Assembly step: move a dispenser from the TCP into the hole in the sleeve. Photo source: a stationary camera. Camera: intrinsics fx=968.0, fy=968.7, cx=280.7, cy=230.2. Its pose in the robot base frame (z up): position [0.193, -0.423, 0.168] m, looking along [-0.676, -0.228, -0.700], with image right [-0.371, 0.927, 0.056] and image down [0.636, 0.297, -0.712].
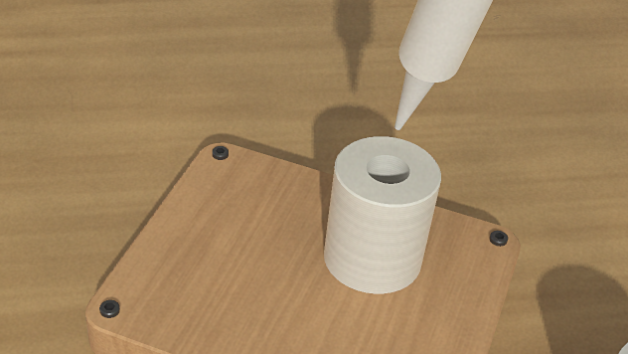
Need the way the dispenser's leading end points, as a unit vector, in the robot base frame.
[-0.28, -0.19, -0.94]
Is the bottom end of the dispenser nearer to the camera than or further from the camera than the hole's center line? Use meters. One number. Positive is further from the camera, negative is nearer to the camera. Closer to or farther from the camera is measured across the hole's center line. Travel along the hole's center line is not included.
0.0024
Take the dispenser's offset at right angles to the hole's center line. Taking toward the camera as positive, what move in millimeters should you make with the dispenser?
2.4 mm
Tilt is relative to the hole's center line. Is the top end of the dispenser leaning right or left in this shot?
Right.
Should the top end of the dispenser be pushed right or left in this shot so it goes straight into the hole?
Left.
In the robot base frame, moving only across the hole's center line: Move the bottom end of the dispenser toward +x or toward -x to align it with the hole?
+x
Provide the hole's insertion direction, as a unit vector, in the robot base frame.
[0.00, 0.00, -1.00]
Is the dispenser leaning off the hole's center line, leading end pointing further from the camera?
yes
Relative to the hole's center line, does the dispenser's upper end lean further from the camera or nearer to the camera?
nearer
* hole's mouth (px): [388, 169]
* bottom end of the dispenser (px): [397, 127]
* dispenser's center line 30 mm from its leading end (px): [438, 37]
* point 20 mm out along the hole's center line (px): [401, 91]
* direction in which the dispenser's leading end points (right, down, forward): [-0.13, 0.43, 0.89]
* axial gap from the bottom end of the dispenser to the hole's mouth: 0.0094 m
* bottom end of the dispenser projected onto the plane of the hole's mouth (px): [391, 162]
